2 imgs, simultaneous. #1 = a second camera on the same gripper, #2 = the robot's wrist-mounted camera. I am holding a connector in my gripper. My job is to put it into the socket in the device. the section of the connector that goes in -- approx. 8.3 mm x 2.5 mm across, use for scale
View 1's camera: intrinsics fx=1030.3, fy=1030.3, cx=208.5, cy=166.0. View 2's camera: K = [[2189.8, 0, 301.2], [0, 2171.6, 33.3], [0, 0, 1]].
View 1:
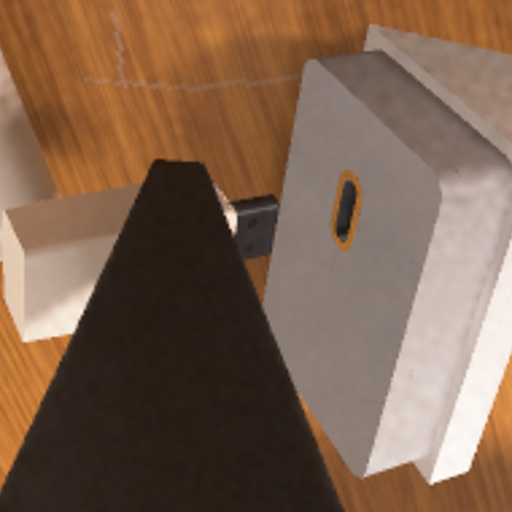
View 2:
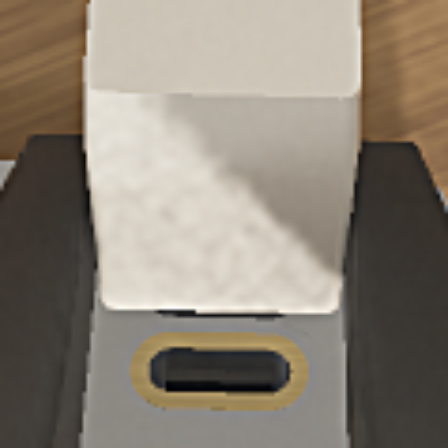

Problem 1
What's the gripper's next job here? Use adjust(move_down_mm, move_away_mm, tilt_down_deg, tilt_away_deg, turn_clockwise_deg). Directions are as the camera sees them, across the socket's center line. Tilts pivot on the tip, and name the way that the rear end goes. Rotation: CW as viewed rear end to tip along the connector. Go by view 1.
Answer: adjust(0.2, -0.1, 0, 0, 0)
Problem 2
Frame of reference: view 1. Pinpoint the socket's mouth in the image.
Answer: [346, 211]
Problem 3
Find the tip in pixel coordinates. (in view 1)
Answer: [271, 224]
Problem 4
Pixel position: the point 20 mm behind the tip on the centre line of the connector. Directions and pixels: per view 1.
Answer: [108, 257]
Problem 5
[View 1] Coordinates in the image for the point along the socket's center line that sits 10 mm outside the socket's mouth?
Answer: [272, 226]
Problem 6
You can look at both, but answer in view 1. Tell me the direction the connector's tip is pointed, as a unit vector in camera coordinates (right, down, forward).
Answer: [0.90, -0.15, 0.40]
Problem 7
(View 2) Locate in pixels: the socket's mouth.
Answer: [219, 370]
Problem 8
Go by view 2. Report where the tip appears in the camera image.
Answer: [221, 299]
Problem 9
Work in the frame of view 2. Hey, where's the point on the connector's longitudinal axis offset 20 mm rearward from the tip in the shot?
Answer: [223, 129]
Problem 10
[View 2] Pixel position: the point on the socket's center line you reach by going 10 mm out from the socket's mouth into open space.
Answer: [219, 302]
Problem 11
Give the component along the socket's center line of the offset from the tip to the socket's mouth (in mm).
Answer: 10
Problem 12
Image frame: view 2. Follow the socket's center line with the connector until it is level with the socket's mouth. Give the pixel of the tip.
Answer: [220, 368]
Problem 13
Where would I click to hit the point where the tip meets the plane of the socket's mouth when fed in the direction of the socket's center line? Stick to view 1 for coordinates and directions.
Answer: [345, 209]
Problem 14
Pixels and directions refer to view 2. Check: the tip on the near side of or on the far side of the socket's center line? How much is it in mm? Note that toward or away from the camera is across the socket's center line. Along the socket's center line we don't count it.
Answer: 0 mm
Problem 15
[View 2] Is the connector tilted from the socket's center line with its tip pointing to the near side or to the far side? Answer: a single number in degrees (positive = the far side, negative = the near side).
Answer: 0
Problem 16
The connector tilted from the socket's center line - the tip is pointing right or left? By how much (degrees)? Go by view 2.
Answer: 0°
